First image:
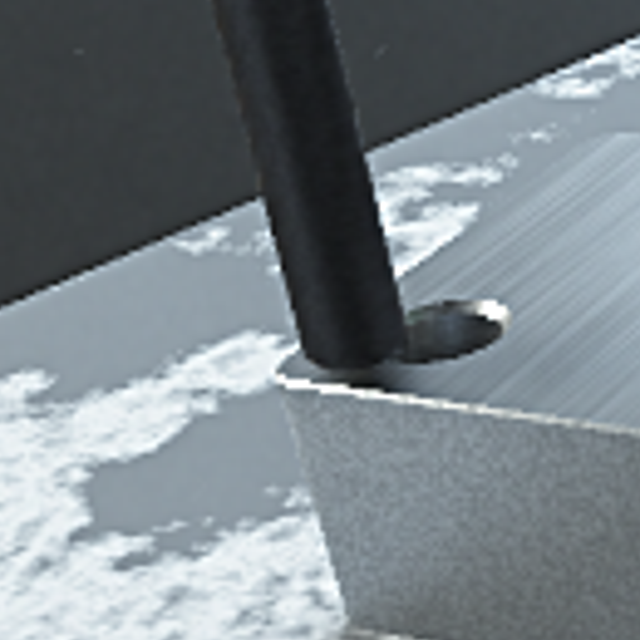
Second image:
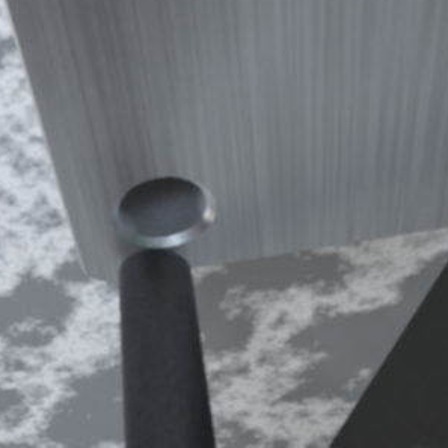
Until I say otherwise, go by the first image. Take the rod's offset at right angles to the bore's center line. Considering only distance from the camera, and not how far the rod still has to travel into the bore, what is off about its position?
It is too close to the camera

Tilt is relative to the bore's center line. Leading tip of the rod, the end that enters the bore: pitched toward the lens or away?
Toward the lens

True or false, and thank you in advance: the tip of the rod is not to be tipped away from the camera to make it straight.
False

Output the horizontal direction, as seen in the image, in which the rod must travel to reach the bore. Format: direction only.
right

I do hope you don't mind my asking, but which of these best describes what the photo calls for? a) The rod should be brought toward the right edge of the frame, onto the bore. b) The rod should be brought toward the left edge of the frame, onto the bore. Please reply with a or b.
a

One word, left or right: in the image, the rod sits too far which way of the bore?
left
